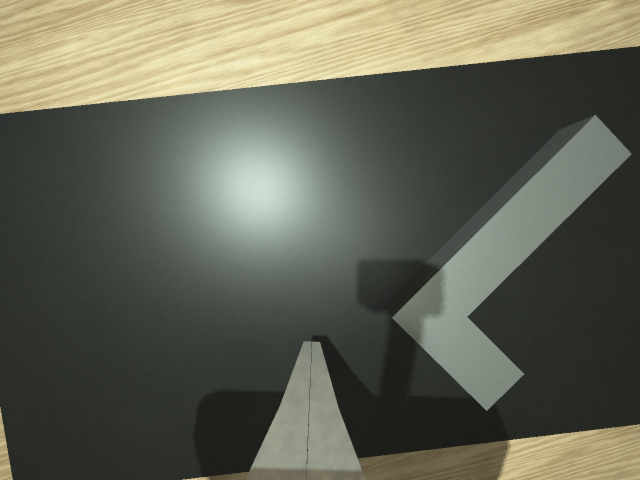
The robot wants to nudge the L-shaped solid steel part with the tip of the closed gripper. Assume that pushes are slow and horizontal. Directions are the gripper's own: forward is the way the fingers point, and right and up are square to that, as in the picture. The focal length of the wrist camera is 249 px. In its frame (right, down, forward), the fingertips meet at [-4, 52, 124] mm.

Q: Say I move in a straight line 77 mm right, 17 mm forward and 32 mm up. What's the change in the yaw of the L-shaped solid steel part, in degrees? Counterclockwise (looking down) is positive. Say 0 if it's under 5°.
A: 0
